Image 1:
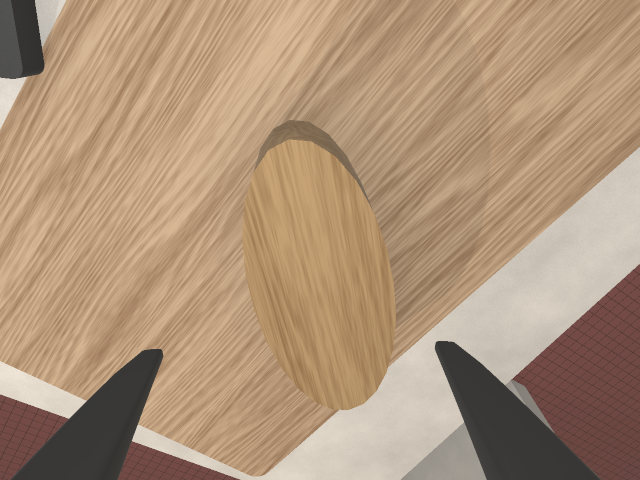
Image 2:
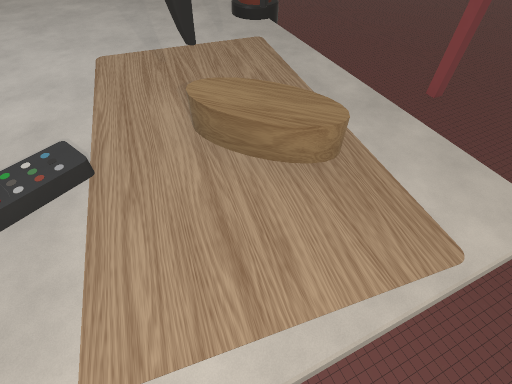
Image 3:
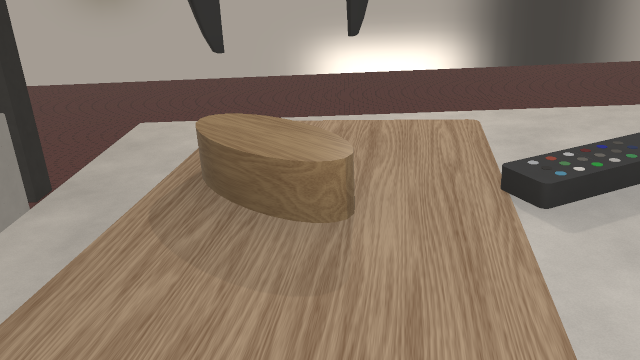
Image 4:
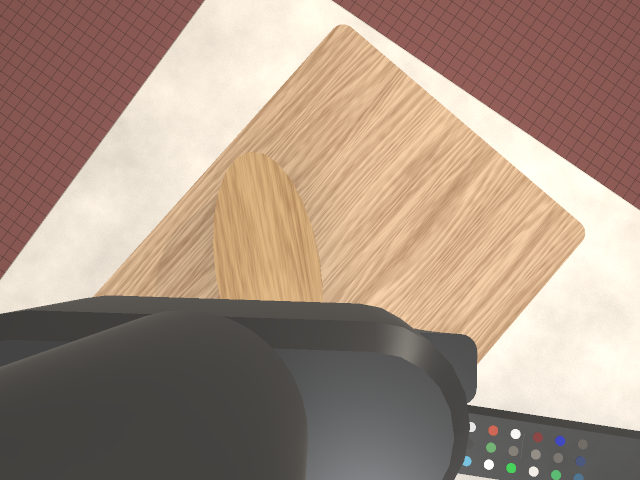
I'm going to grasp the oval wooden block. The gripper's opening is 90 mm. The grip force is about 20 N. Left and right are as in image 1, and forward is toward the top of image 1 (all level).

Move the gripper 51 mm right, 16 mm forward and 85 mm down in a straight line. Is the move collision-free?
No.
